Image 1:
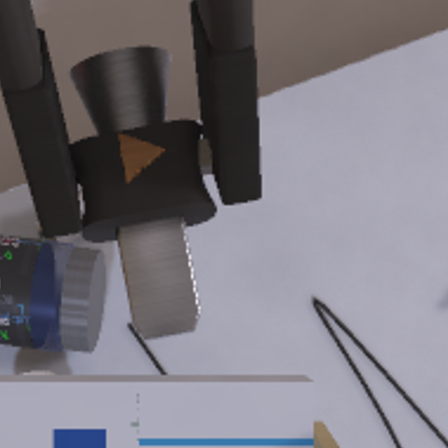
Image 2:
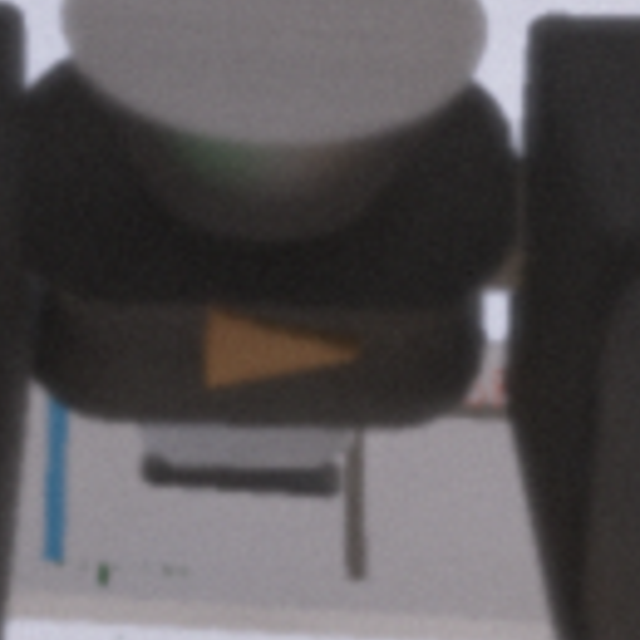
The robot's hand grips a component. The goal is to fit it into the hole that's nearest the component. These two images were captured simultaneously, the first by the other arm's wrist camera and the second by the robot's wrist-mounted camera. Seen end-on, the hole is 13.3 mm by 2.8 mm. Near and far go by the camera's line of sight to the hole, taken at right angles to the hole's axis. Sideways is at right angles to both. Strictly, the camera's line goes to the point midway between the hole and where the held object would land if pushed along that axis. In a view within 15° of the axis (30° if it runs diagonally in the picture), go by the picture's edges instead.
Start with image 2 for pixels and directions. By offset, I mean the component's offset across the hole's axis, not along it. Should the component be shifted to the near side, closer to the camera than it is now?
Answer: No
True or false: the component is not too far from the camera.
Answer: True
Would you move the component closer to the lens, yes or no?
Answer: No
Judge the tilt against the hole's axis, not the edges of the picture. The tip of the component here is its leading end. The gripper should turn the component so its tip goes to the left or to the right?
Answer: So the tip goes to the left.
